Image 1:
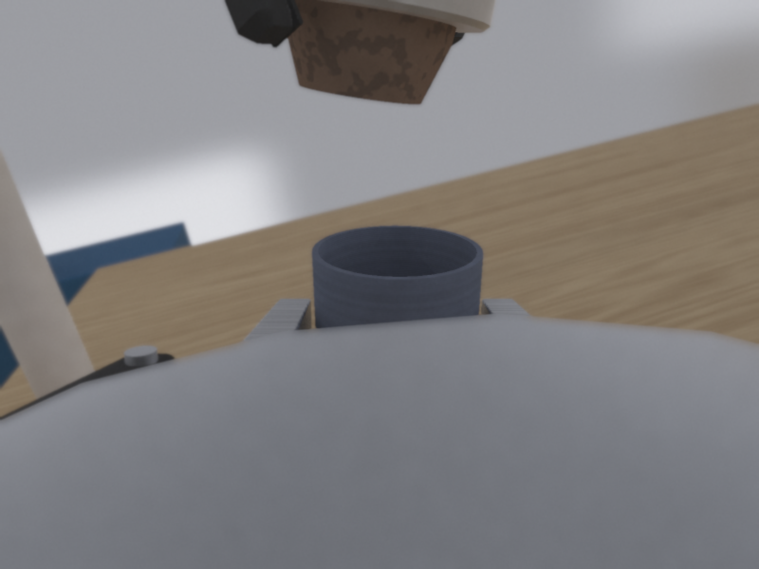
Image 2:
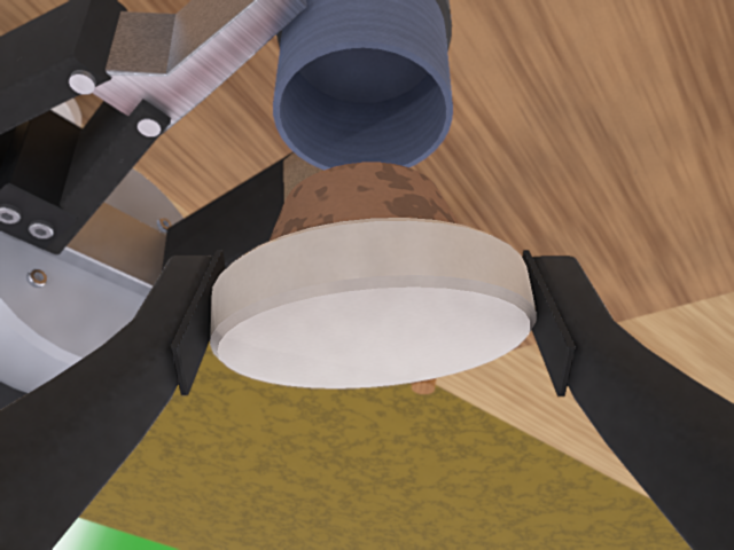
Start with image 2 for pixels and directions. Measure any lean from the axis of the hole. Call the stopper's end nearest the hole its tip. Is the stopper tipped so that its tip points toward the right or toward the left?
Its tip points toward the left.
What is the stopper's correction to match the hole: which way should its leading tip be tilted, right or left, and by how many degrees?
Right, 5 degrees
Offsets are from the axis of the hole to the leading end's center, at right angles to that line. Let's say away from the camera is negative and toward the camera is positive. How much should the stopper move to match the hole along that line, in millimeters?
-9.9 mm
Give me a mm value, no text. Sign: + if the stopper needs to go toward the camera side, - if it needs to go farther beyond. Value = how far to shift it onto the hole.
-9.9
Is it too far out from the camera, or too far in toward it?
Too far in toward the camera, 9.9 mm.
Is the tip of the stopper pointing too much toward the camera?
Yes
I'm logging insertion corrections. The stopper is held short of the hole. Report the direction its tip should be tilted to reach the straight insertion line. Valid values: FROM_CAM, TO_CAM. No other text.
FROM_CAM
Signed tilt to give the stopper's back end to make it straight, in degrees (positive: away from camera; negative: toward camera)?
-7°
